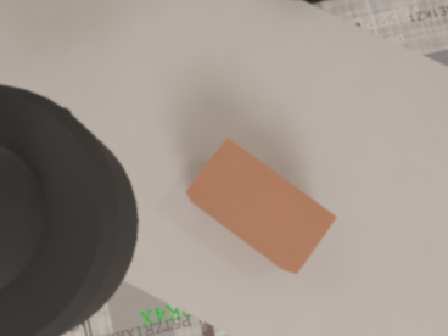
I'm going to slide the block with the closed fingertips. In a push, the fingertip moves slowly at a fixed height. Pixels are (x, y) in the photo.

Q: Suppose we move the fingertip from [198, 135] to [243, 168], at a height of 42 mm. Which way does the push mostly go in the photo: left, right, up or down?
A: right

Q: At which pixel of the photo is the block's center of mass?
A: [256, 208]

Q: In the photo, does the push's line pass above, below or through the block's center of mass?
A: Above it

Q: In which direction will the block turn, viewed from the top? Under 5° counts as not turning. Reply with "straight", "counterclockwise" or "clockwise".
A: clockwise
